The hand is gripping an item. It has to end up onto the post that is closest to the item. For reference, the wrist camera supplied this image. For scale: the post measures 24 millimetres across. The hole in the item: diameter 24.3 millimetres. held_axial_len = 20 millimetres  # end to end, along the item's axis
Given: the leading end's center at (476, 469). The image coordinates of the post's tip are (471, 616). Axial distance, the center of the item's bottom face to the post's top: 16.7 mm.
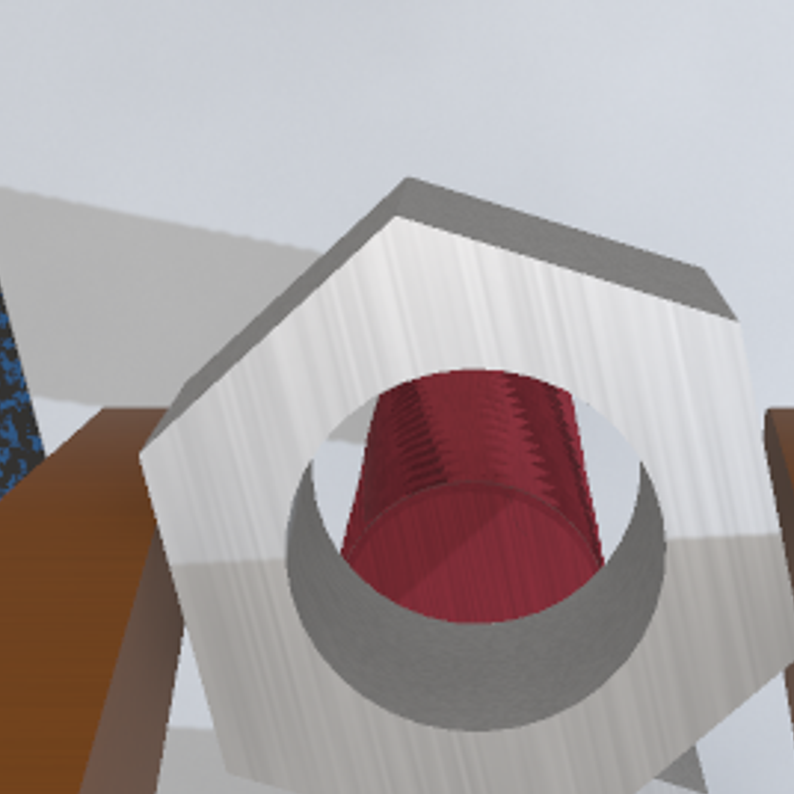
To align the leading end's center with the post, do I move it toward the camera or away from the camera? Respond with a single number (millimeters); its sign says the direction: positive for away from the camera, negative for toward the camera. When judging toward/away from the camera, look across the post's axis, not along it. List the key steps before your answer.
Leading end at (476, 469), post at (471, 616)
Gap along the axis ≈ 16.7 mm
Pushed straight on, it lands at (476, 414)
Its miss has a component of 201.1 px toward the camera
Scale that way ≈ 11.5 px/mm
Offset = 201.1 / 11.5 = 17.5 mm
So: 17.5
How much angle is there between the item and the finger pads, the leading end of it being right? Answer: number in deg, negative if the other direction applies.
0
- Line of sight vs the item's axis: 15 deg
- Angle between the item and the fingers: 19 deg
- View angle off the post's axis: 20 deg
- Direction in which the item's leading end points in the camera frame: [0.00, -0.25, 0.97]
